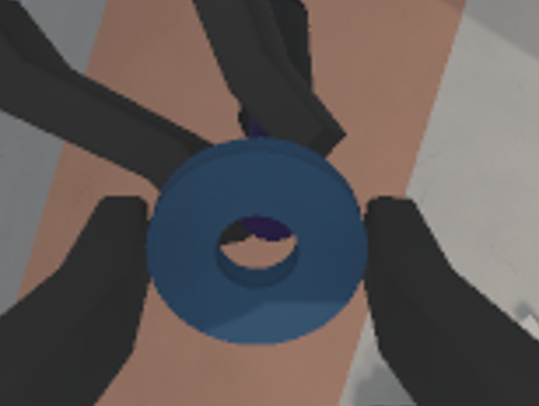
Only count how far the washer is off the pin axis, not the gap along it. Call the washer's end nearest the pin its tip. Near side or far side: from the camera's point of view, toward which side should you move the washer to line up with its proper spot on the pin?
Near side

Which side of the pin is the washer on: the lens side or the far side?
the far side

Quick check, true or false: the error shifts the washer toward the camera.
False

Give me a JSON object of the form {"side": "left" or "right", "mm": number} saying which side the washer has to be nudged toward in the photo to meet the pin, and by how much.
{"side": "right", "mm": 2.4}
